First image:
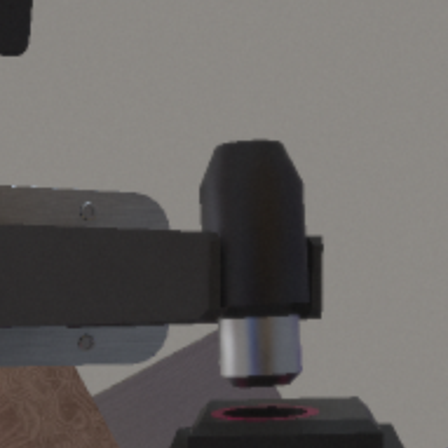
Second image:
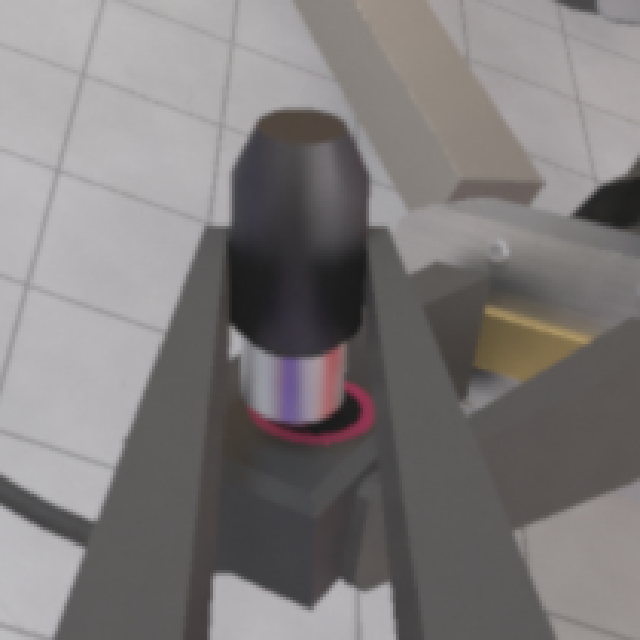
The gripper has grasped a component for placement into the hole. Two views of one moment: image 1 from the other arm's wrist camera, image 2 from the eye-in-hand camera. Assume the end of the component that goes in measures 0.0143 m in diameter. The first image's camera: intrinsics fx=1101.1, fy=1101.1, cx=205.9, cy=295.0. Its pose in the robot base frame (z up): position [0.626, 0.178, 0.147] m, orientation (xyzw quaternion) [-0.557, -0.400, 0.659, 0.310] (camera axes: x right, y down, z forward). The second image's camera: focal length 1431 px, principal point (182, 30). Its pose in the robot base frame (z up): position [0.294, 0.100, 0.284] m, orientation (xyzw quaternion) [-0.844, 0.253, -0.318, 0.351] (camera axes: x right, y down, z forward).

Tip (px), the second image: (291, 404)
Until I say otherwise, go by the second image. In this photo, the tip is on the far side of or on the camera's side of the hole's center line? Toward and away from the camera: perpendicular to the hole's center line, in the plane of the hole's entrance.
Camera's side
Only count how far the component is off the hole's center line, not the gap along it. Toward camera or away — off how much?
5.9 mm toward the camera.
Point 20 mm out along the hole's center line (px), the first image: (261, 294)
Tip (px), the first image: (261, 385)
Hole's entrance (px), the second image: (311, 407)
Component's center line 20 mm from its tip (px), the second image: (296, 276)
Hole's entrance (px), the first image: (264, 412)
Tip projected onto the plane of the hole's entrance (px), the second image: (290, 428)
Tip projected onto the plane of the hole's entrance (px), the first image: (262, 407)
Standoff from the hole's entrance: 3.9 mm
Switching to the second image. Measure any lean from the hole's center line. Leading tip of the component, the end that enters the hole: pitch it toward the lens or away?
Toward the lens
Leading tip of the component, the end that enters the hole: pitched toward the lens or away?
Away
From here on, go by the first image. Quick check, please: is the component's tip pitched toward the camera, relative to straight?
Yes
